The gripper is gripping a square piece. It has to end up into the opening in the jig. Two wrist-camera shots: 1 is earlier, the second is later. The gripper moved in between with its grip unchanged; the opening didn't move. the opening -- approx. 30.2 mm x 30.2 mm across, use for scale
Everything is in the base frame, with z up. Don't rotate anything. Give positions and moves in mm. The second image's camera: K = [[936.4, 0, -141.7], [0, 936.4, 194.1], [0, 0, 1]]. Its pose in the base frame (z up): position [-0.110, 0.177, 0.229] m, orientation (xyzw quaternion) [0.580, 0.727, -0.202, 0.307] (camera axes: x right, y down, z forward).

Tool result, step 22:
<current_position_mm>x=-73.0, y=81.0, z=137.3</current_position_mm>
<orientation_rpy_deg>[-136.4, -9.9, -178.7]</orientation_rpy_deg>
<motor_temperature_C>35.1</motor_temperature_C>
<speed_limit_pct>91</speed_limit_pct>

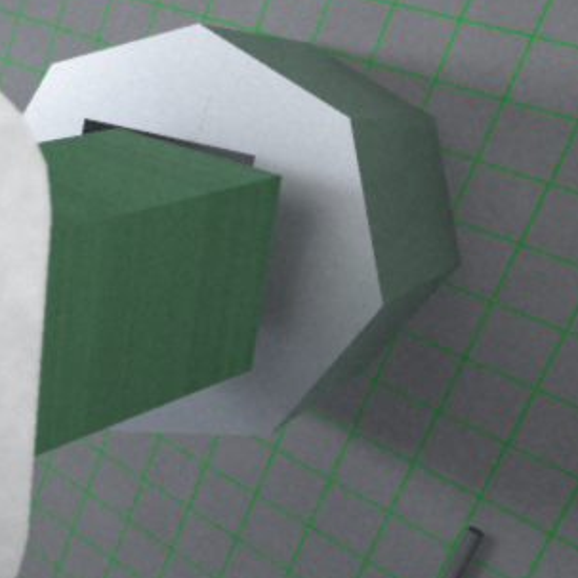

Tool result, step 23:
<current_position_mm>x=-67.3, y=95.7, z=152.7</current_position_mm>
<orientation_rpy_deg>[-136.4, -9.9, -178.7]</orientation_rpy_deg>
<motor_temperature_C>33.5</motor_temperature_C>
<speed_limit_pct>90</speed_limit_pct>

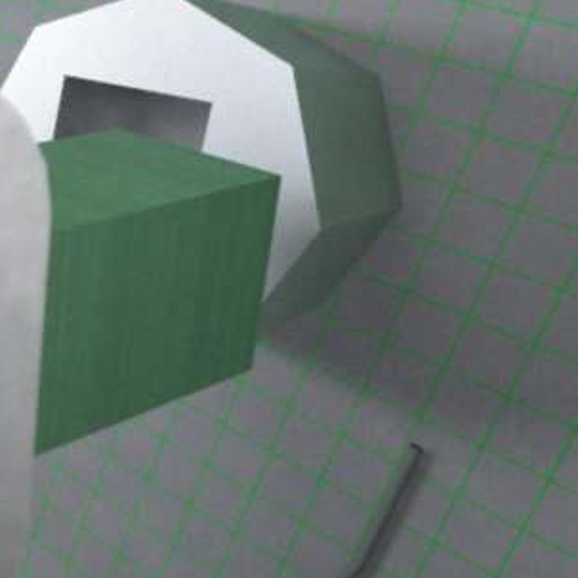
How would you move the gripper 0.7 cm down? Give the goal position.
x=-67.3, y=95.7, z=145.7

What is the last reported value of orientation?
[-136.4, -9.9, -178.7]
